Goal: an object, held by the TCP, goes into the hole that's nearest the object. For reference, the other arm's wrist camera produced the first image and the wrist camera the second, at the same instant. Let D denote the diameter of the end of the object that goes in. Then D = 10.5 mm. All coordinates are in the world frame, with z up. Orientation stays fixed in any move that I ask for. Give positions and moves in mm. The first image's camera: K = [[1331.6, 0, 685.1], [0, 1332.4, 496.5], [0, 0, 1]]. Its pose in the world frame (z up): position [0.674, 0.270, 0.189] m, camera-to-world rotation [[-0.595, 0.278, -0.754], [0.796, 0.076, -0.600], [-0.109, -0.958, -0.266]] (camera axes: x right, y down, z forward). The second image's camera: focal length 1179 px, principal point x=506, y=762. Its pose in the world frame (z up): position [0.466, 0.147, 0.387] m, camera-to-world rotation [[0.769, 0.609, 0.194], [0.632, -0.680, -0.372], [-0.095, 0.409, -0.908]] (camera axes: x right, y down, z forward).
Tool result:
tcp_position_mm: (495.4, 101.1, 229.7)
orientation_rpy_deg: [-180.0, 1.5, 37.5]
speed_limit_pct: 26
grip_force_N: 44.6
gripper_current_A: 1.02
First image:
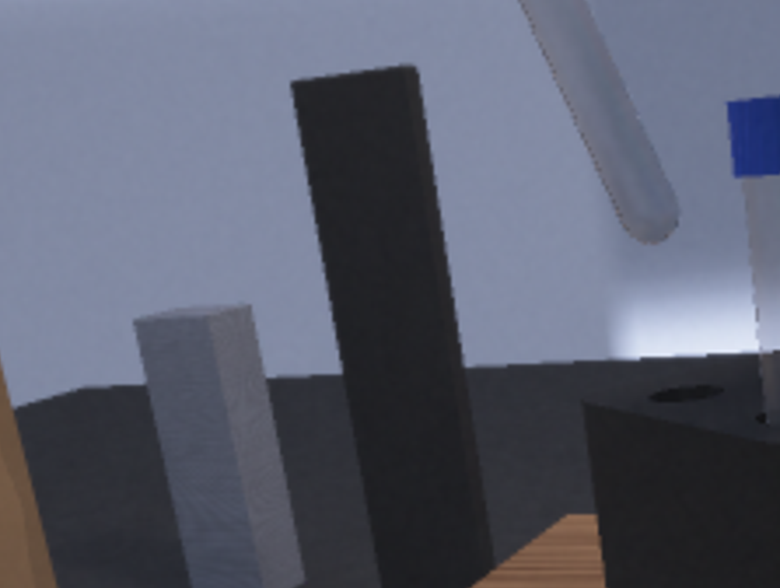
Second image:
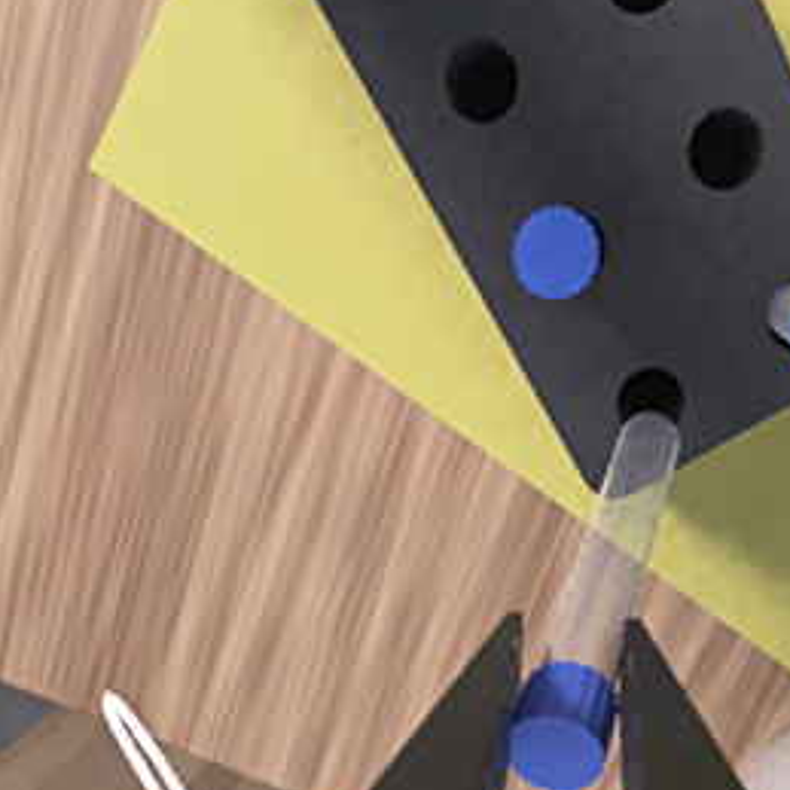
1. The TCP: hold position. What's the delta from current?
(0.0, 0.0, 0.0)
